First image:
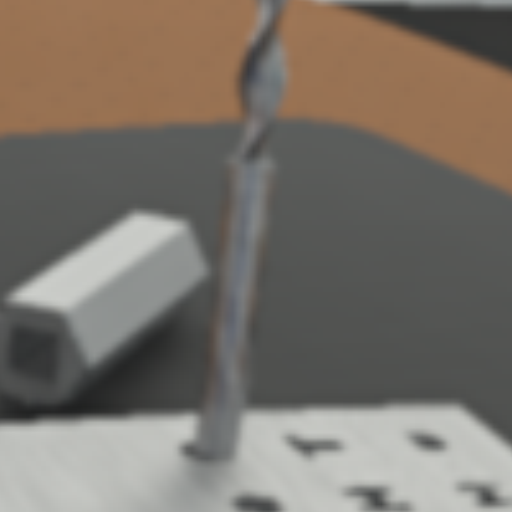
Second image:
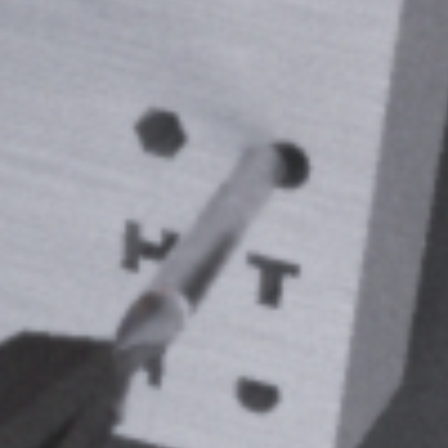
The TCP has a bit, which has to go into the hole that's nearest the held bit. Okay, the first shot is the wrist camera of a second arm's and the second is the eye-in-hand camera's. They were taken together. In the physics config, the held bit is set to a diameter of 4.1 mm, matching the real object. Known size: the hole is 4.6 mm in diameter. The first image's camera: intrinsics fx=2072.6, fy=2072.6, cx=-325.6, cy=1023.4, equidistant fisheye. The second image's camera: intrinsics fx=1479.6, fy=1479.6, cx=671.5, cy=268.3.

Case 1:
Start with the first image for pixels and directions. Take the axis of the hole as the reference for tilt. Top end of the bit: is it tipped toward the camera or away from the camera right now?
away
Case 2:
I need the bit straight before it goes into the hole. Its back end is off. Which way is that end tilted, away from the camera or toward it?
Away from the camera.
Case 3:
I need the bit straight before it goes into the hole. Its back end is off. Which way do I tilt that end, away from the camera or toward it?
Toward the camera.
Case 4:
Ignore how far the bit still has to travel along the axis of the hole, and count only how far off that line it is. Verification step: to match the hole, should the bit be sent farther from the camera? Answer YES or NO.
YES
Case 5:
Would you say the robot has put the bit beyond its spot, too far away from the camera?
No
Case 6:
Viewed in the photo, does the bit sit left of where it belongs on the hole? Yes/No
No
